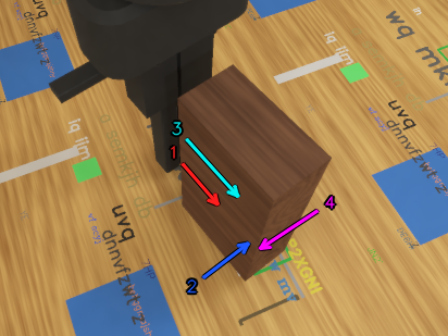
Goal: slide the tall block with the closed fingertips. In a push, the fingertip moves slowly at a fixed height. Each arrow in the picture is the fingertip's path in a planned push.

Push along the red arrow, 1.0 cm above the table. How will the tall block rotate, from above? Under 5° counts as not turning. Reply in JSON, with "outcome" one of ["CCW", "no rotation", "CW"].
{"outcome": "no rotation"}
